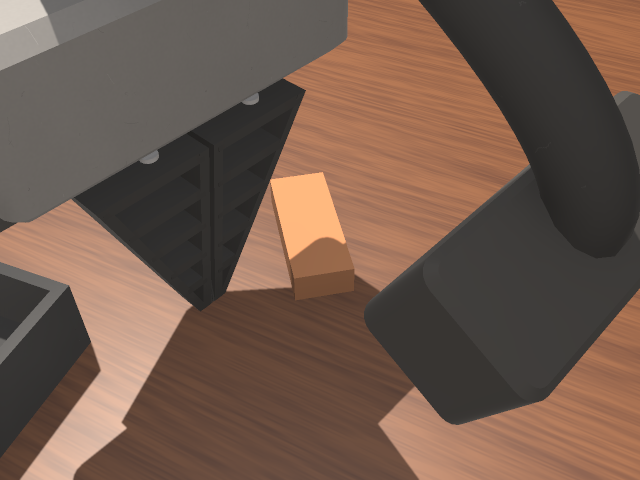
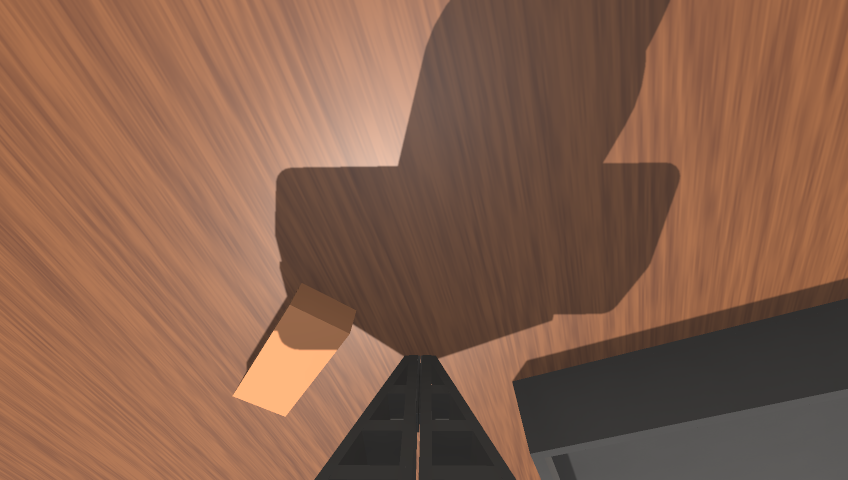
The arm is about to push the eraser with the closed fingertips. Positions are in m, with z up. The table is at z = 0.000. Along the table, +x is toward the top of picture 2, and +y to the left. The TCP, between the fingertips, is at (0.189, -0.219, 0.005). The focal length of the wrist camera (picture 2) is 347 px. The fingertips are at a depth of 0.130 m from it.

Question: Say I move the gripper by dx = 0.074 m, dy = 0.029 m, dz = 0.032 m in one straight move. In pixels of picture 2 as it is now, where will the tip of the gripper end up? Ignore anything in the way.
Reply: (265, 224)

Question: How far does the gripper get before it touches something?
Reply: All the way
